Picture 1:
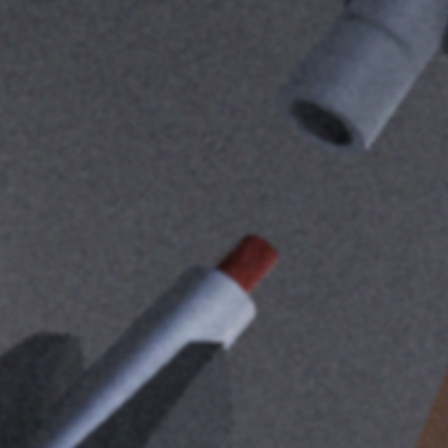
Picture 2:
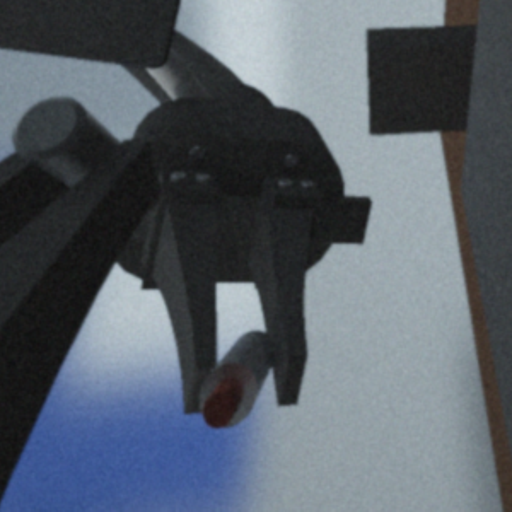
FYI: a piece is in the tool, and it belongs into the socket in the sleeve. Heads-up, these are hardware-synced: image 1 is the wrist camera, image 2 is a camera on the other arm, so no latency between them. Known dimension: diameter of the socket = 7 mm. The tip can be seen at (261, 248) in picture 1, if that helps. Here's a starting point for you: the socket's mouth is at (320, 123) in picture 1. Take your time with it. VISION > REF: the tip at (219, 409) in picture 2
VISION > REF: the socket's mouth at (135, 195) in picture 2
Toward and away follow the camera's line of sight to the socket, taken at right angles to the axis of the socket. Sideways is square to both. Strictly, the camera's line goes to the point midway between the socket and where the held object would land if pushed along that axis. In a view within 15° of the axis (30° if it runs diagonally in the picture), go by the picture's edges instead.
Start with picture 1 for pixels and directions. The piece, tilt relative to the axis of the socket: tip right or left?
Right
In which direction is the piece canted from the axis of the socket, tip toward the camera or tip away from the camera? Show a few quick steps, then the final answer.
If it were straight, the piece would be seen about 75° from end-on
It's seen about 64° from end-on
Its rear end leans 75 - 64 = 11° toward the camera, so its tip points away from the camera
Answer: Away
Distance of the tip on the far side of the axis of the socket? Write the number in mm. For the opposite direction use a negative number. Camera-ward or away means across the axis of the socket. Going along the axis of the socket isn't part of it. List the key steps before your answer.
Picture 1: tip at (261, 248), socket at (320, 123)
Picture 2: tip at (219, 409), socket at (135, 195)
Let g be the gap along the axis, d the offset away from picture 1's camera, and s the offset to the right in picture 1
s ≈ 3.2 mm
In picture 1 it looks 20.2 mm out along the axis: 0.92 g + 0.4 d - 0.01 s = 20.2
In picture 2 it looks 39.3 mm out along the axis: 0.42 g + 0.85 d - 0.32 s = 39.3
Solving: g = 1.7 mm, d = 46.6 mm
Answer: +46.6
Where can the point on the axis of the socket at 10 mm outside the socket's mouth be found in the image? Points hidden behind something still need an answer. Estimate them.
(263, 199)
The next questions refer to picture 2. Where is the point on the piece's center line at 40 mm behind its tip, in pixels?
(251, 357)
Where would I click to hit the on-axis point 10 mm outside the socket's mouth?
(149, 206)
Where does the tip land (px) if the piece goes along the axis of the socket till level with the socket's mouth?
(216, 410)
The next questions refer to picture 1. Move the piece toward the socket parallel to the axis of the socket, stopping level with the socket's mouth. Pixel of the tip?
(269, 236)
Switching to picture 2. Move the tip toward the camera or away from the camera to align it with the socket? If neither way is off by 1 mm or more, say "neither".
Away
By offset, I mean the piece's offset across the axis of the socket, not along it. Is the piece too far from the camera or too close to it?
Too close to the camera, by 36.7 mm.
